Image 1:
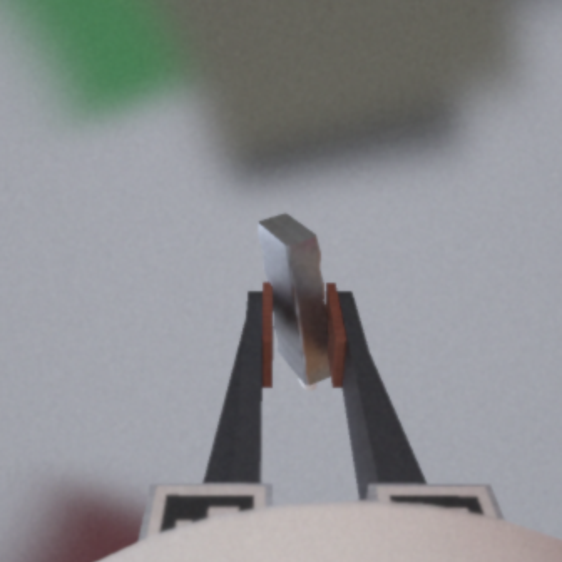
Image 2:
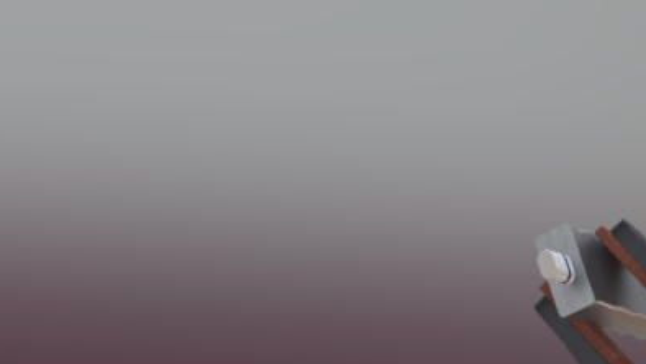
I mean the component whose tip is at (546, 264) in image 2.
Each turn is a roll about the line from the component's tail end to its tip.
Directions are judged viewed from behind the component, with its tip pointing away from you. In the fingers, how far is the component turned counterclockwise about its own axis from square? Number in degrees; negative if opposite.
+24
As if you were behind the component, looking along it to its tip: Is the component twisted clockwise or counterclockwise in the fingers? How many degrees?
24° counterclockwise
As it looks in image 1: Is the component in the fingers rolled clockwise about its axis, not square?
no
